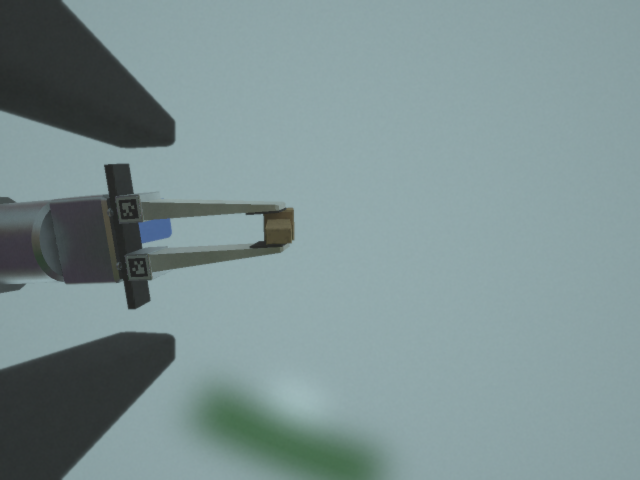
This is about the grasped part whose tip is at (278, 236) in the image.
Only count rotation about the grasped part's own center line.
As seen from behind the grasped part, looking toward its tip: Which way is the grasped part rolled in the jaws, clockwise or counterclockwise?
counterclockwise
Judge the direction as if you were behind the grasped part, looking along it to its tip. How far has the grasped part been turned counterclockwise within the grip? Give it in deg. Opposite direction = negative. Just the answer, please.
+5
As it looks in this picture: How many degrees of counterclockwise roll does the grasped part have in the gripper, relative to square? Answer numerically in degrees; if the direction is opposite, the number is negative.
-5
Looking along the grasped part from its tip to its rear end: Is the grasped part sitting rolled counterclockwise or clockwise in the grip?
clockwise
